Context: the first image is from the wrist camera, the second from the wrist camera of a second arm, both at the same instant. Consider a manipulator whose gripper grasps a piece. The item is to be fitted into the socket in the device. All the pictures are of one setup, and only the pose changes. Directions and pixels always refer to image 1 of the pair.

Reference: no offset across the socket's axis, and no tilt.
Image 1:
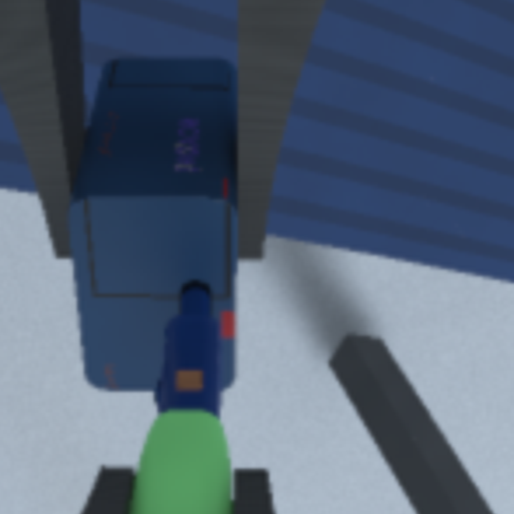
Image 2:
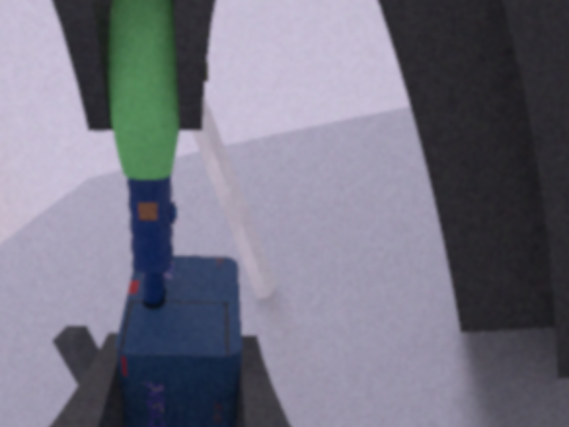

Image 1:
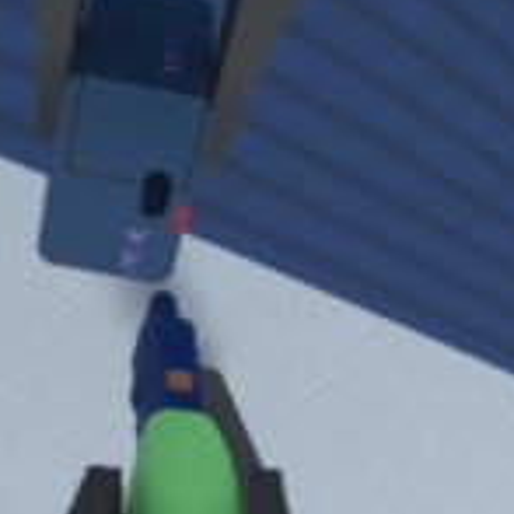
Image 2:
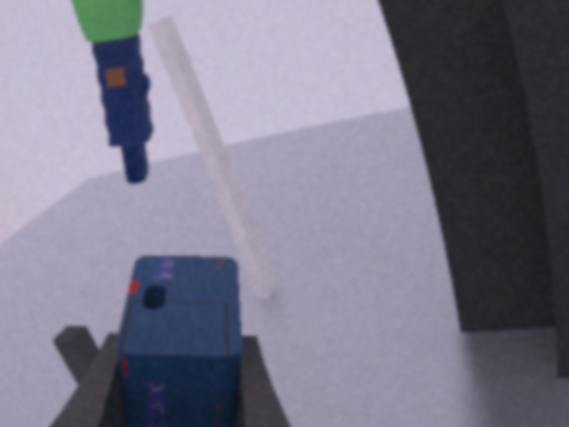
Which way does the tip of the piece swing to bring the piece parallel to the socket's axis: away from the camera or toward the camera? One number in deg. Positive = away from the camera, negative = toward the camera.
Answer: 0.8
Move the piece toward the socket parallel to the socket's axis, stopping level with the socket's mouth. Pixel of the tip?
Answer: [167, 219]
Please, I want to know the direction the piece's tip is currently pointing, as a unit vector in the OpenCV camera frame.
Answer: [-0.06, -0.65, 0.76]

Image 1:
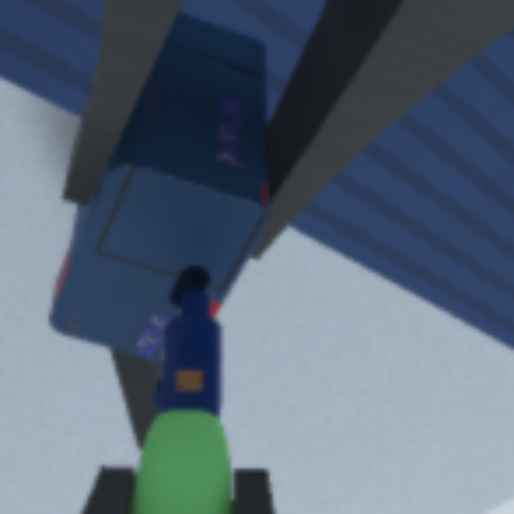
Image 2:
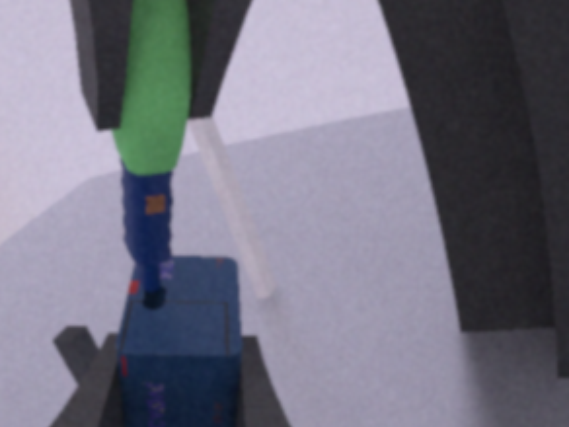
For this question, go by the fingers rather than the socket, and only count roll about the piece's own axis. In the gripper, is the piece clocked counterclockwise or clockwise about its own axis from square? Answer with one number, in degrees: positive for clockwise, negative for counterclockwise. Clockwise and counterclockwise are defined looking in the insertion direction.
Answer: 0.0
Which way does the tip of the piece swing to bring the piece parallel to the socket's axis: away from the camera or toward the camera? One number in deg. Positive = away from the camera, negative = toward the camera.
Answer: -6.4
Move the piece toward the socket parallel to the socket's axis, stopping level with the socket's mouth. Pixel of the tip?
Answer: [197, 290]
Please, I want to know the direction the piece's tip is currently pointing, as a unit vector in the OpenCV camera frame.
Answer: [0.06, -0.66, 0.75]

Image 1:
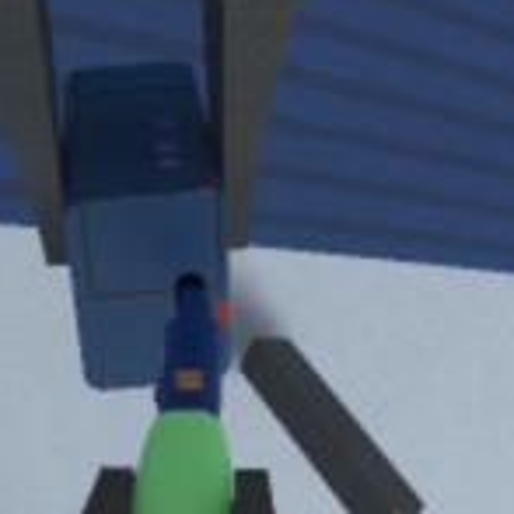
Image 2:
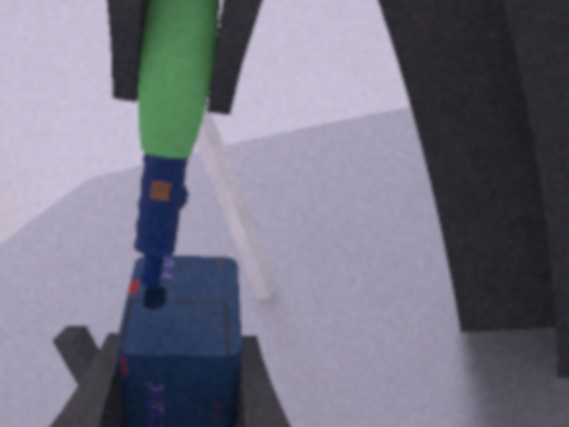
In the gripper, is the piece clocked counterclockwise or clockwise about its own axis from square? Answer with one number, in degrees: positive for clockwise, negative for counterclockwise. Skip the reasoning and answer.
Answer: 0.0
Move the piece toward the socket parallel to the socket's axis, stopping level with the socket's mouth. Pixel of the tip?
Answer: [191, 284]
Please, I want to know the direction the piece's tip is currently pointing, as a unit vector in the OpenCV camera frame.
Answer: [0.06, -0.66, 0.75]
